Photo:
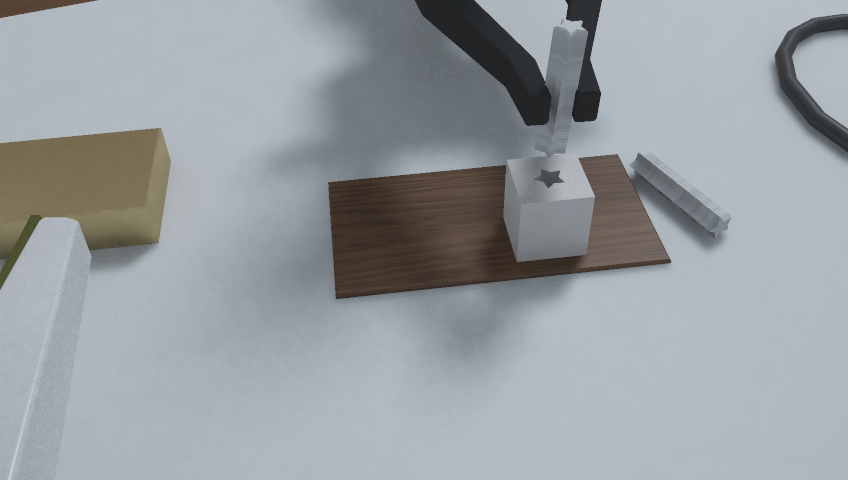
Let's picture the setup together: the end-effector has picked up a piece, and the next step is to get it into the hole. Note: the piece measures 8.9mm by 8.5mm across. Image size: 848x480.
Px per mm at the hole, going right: 3.3
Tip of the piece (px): (549, 149)

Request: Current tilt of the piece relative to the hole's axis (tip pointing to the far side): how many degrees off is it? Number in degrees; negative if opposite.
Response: 1
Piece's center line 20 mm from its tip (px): (559, 92)
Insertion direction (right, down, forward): [0.03, 0.73, 0.68]
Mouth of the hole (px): (549, 177)
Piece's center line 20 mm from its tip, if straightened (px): (555, 91)
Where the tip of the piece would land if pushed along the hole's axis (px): (547, 177)
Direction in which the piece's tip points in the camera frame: [-0.03, 0.71, 0.71]

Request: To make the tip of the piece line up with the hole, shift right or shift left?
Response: Right

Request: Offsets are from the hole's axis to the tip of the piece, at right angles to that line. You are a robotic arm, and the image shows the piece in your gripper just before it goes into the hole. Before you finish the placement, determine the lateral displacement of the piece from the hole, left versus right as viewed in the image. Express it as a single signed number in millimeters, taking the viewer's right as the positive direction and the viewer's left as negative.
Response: -0.7 mm

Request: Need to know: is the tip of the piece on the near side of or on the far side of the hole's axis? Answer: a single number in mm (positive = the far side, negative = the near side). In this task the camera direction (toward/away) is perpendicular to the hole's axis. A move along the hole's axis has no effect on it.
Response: -0.2
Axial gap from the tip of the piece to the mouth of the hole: 10.6 mm

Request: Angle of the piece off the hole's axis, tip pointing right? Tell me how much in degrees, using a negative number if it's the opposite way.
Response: -3
